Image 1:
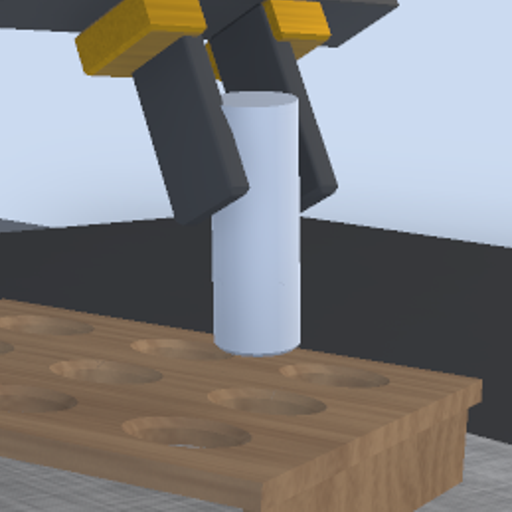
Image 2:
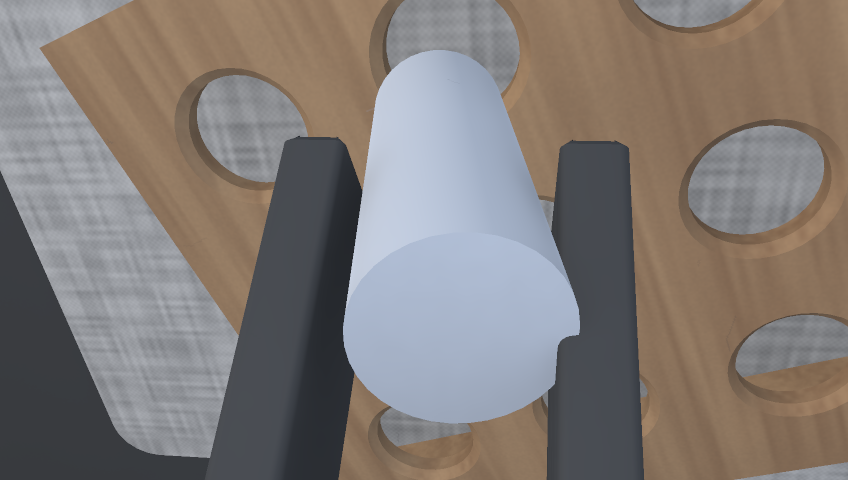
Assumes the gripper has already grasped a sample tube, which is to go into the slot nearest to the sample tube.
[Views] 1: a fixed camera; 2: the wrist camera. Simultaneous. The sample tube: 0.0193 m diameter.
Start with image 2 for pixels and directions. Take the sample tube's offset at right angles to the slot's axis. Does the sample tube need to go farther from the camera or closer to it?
Closer to the camera, by 4.4 mm.

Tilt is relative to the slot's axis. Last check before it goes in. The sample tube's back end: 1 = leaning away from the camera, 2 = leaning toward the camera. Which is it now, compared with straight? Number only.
2

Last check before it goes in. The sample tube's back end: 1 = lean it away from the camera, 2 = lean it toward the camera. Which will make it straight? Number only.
1

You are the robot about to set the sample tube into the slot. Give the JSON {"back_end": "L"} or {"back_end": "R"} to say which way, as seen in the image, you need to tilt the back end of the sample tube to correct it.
{"back_end": "L"}

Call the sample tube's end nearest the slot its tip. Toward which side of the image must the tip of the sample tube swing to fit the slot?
Right

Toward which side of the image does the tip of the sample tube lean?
Left
